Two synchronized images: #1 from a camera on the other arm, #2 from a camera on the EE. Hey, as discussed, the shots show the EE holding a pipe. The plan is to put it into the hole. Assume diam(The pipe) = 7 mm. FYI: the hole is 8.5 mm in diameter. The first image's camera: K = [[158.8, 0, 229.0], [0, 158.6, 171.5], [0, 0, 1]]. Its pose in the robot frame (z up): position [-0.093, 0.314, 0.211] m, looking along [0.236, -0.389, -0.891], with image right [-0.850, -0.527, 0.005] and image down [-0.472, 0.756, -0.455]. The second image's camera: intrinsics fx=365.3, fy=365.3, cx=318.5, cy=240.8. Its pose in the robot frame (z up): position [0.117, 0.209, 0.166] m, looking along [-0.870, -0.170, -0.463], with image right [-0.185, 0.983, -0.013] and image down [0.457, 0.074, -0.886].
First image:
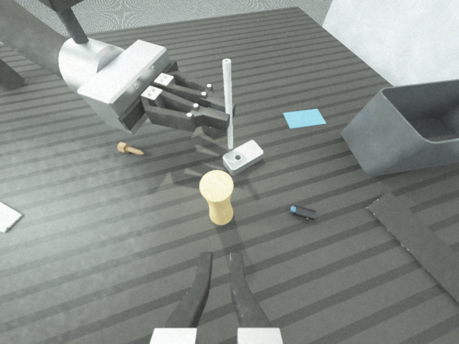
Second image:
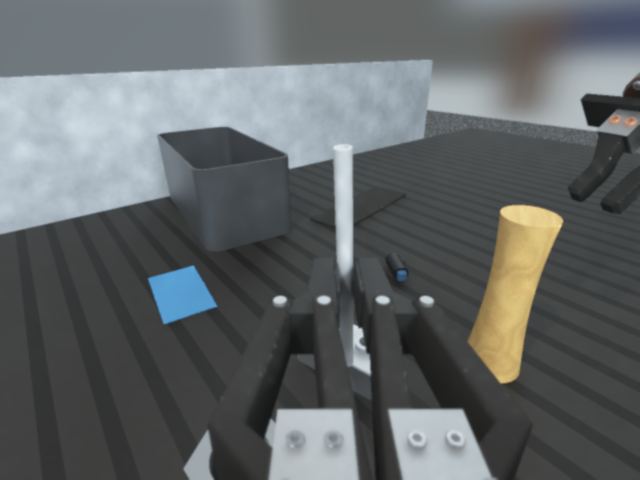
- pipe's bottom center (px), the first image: [230, 147]
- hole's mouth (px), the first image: [237, 157]
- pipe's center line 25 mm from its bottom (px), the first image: [230, 135]
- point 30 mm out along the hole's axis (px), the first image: [239, 144]
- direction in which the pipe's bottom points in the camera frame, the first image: [0.04, 0.51, 0.86]
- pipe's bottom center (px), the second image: [347, 361]
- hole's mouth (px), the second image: [366, 341]
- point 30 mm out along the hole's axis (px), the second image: [369, 297]
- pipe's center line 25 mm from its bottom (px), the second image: [346, 326]
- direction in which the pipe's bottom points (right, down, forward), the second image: [0.05, 0.86, 0.51]
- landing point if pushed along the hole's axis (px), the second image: [346, 362]
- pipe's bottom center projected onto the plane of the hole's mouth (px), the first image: [230, 147]
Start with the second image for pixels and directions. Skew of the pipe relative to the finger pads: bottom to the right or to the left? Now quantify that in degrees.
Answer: 3° right
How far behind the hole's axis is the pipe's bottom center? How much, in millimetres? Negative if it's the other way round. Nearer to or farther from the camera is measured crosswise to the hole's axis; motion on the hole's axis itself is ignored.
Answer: -17.0
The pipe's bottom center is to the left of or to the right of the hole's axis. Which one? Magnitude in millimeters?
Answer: 10.0 mm left
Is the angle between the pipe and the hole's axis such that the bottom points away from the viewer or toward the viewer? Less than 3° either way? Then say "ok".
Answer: away
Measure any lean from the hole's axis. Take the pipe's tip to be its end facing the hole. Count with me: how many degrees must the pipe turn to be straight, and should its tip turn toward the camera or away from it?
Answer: 4 degrees, toward the camera.
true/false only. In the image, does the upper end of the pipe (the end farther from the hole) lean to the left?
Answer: true
